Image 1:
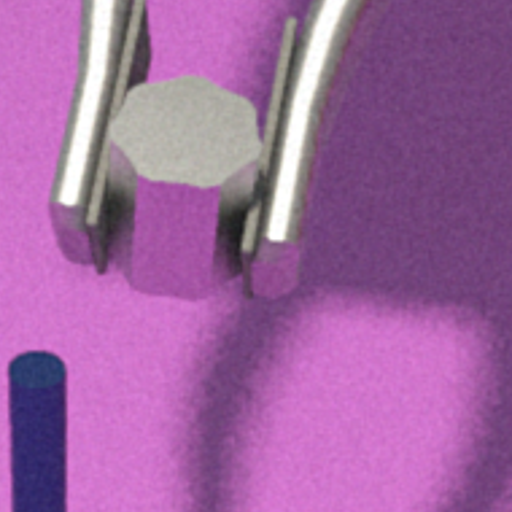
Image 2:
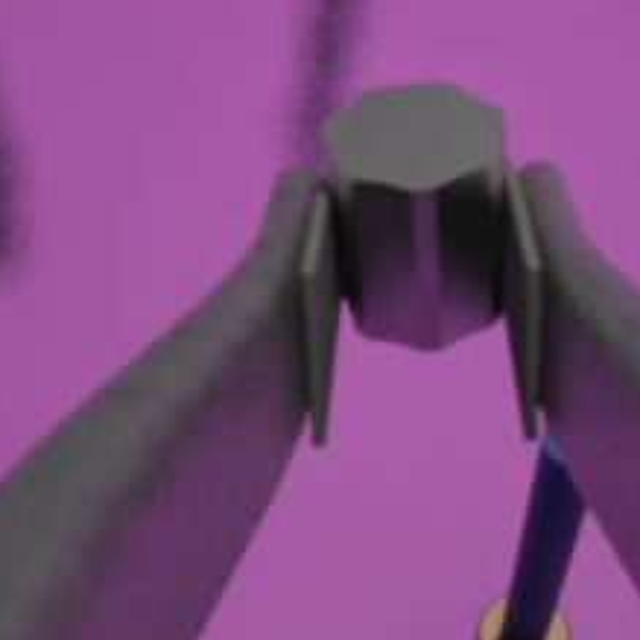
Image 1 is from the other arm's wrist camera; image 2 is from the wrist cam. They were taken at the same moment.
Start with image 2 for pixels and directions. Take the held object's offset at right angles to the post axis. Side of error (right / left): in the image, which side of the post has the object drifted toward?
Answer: Left

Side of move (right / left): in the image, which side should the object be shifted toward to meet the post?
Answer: Right

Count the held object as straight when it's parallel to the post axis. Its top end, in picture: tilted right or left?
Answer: left

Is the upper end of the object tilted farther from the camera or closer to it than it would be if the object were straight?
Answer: farther

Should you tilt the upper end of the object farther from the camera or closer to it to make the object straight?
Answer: closer
